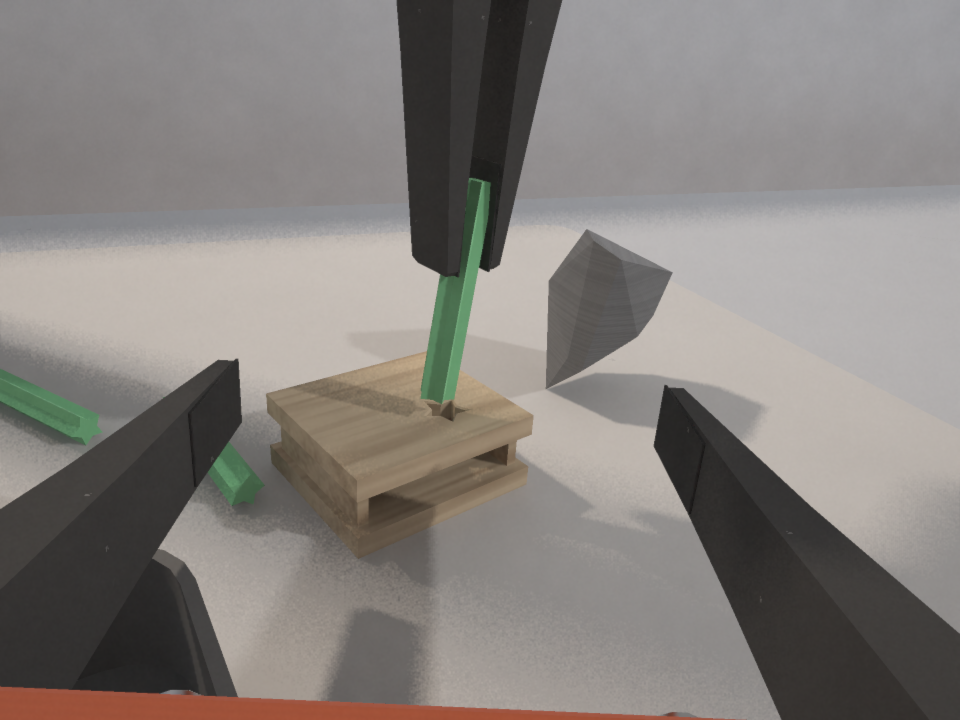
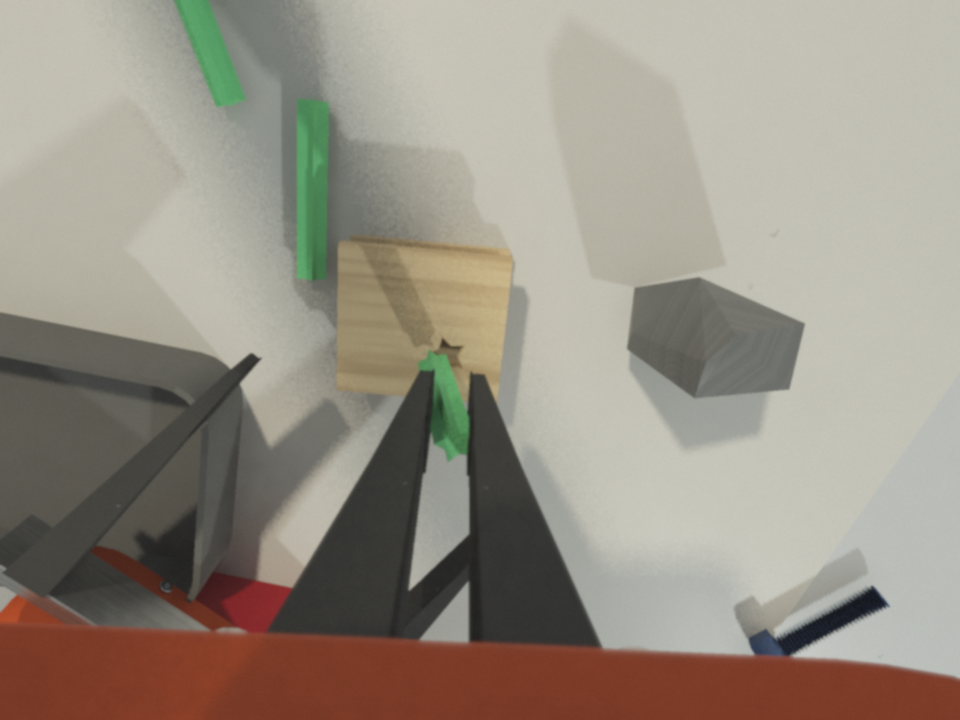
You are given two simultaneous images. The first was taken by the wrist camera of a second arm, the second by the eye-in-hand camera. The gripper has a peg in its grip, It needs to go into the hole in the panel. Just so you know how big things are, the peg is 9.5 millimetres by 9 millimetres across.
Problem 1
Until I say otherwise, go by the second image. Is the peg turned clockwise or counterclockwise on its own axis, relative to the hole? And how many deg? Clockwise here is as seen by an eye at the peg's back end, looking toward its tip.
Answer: Counterclockwise, 1°

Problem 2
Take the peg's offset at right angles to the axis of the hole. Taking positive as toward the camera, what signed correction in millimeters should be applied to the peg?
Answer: +1.4 mm

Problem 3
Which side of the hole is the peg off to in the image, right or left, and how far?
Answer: Left, 3.8 mm

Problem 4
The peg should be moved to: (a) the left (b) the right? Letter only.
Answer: b

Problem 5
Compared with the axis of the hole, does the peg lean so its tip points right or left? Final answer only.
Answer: Left
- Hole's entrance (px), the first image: (444, 409)
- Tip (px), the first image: (435, 396)
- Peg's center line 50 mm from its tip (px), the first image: (469, 205)
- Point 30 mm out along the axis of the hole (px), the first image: (449, 304)
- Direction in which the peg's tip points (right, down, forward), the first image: [-0.18, 0.93, 0.31]
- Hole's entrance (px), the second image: (446, 355)
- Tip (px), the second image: (433, 362)
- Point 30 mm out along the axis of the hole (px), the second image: (440, 390)
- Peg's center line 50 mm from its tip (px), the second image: (452, 432)
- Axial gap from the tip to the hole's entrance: 5.3 mm
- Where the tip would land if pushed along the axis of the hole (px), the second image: (434, 357)
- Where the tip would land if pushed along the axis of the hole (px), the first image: (434, 414)

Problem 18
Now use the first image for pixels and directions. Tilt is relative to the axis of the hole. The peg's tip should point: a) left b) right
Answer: b

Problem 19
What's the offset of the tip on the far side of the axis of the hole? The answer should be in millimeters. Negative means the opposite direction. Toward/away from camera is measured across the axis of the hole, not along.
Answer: -3.1
